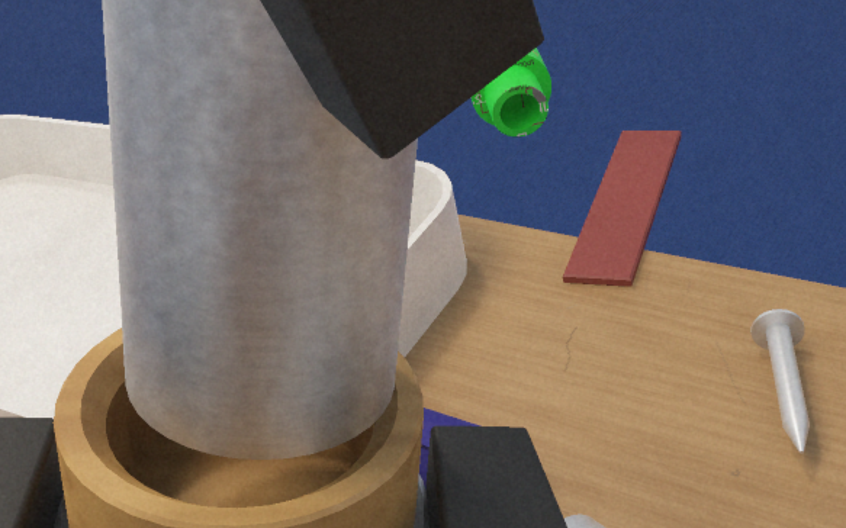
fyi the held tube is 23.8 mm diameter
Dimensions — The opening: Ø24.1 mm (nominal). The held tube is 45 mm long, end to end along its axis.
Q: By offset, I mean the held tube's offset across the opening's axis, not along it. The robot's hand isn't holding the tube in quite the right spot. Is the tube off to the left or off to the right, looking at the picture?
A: It's off to the right.
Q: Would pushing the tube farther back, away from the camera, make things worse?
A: Yes
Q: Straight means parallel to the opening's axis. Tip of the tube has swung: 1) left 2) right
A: 1
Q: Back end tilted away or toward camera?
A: away
